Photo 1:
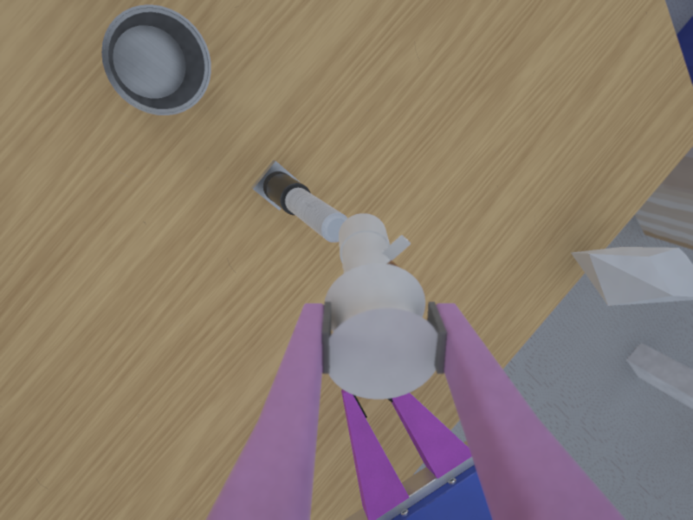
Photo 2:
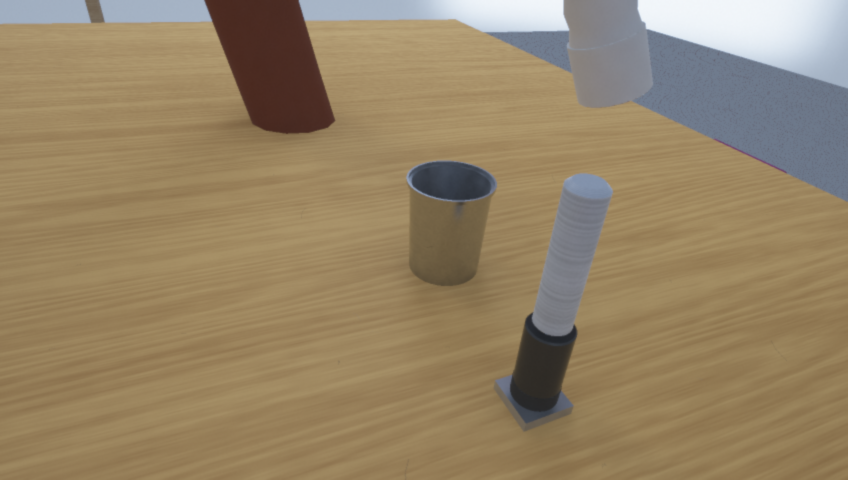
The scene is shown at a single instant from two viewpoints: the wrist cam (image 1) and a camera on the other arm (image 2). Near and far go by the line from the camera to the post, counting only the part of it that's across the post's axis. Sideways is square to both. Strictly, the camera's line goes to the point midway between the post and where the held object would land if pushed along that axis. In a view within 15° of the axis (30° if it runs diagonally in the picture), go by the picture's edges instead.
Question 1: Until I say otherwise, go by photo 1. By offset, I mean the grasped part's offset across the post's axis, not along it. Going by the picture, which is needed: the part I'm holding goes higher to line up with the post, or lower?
lower
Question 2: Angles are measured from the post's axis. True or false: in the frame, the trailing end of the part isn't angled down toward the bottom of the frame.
False
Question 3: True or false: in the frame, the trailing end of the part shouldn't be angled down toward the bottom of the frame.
True
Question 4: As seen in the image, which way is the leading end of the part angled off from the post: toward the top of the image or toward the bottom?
top
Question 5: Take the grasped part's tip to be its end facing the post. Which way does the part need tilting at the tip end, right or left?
Left
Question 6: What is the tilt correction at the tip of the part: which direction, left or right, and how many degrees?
Left, 22°
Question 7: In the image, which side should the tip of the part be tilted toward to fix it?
Left
